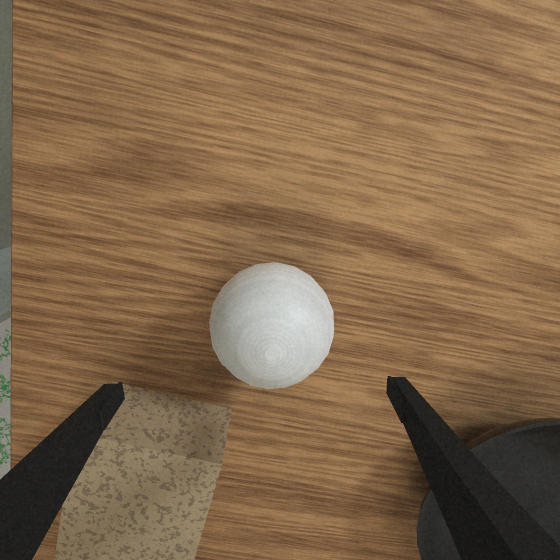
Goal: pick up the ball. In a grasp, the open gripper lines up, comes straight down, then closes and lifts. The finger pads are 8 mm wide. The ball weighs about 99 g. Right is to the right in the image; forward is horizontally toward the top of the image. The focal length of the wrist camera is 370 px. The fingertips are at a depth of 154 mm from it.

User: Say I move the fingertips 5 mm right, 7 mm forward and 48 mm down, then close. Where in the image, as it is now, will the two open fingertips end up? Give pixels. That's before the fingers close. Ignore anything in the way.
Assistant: (167, 326) and (371, 322)

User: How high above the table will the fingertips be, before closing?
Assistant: 41 mm

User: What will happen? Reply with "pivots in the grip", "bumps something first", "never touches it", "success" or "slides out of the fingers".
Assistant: success

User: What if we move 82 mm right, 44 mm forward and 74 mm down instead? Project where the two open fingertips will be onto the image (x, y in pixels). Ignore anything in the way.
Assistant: (308, 248) and (497, 244)

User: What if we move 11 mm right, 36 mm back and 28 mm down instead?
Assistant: (174, 420) and (385, 415)

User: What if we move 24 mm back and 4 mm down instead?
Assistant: (133, 432) and (379, 426)

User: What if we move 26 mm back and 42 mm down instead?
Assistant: (160, 387) and (360, 382)
